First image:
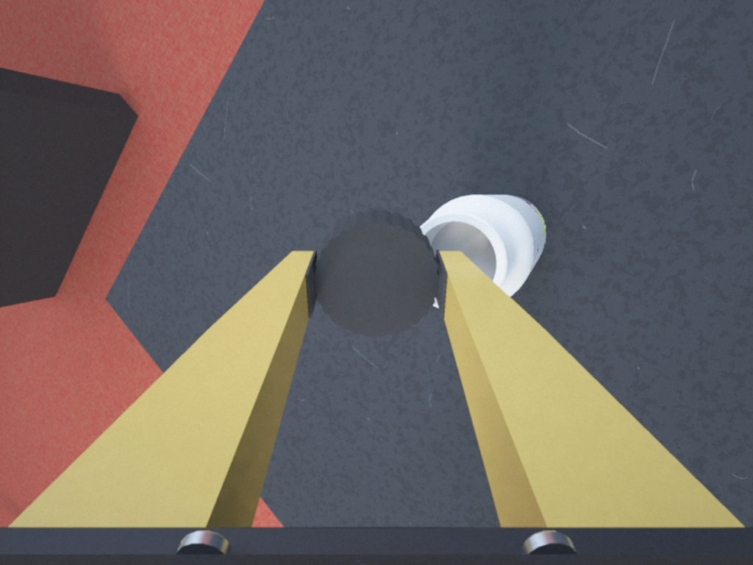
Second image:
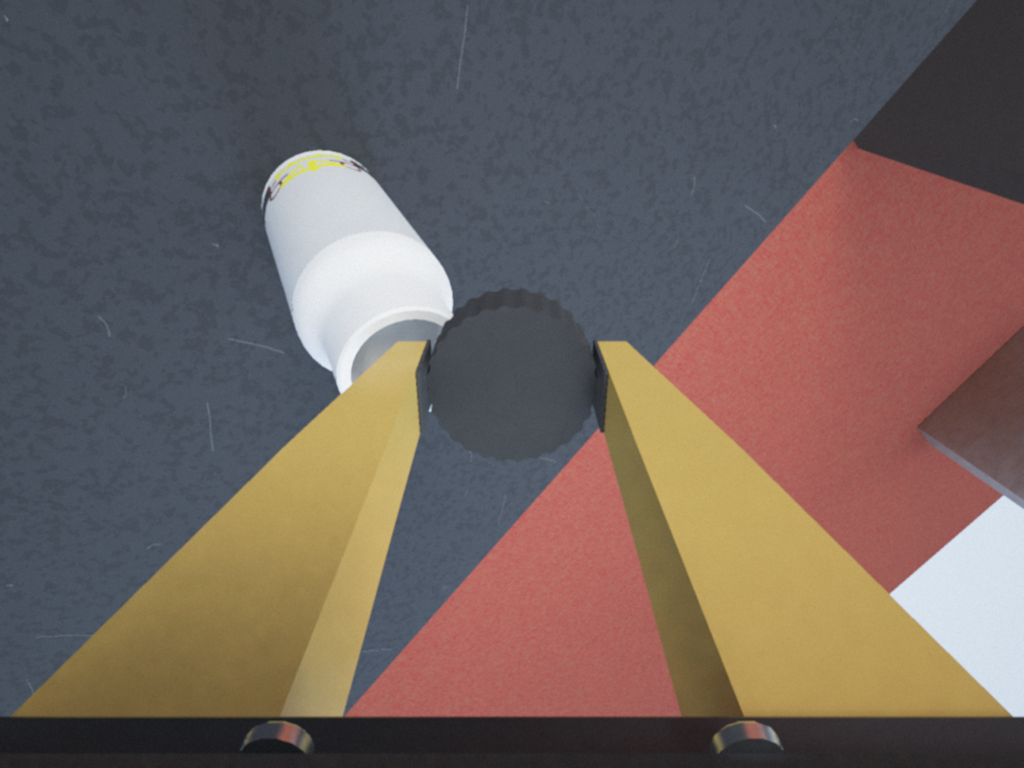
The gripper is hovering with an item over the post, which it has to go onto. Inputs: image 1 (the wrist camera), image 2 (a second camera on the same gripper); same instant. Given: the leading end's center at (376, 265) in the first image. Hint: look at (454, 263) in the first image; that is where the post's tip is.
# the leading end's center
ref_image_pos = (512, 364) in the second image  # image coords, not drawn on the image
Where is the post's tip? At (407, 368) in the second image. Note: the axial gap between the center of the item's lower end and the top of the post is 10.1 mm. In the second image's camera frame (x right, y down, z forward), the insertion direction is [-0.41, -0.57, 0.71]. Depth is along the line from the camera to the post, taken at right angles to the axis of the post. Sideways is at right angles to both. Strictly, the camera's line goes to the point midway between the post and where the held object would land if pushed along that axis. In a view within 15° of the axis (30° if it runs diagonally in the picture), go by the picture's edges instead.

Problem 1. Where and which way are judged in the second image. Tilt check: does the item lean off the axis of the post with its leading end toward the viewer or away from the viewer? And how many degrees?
23 degrees away
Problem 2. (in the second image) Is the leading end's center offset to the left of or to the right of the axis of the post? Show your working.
Leading end at (512, 364), post at (407, 368)
Gap along the axis ≈ 10.1 mm
Pushed straight on, it lands at (495, 342)
Its miss has a component of 88.2 px to the right
Scale that way ≈ 4.01 px/mm
Offset = 88.2 / 4.01 = 22.0 mm
So: right
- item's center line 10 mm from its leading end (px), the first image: (376, 278)
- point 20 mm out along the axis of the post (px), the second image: (433, 418)
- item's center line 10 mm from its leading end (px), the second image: (512, 381)
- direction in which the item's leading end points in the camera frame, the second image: [0.00, -0.42, 0.91]
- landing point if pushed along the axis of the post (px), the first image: (388, 261)
